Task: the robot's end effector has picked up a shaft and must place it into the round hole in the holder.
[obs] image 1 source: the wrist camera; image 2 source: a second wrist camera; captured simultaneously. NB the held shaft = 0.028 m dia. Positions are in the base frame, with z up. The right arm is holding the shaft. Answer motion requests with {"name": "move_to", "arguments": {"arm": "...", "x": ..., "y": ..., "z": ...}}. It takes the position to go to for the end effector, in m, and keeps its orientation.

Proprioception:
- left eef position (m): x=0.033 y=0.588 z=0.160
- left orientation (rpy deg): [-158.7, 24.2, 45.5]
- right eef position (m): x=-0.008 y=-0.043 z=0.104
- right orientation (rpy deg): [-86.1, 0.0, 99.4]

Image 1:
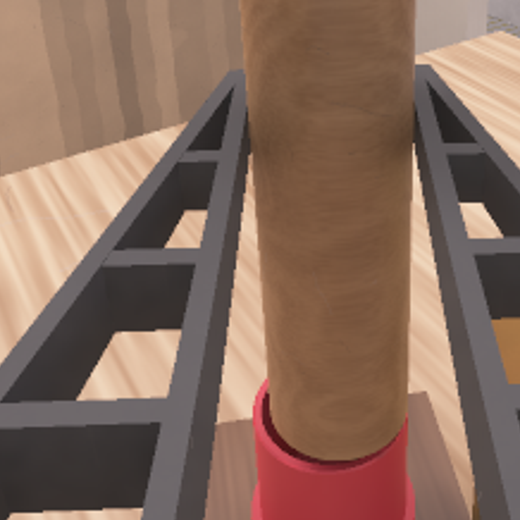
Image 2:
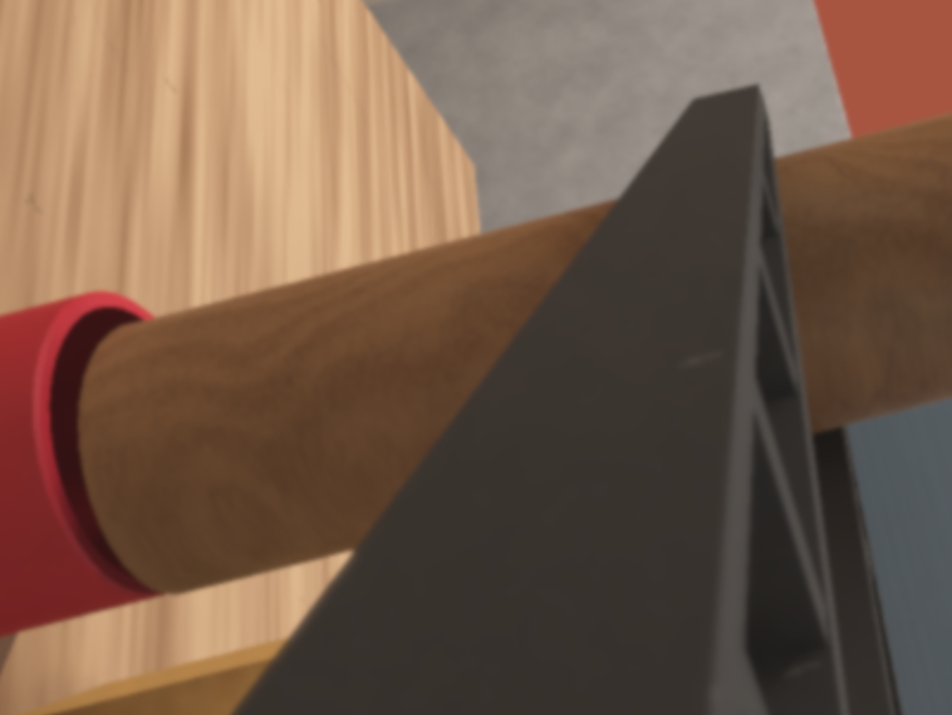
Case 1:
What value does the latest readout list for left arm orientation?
[-158.7, 24.2, 45.5]
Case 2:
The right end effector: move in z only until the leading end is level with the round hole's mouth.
{"name": "move_to", "arguments": {"arm": "right", "x": -0.008, "y": -0.043, "z": 0.102}}
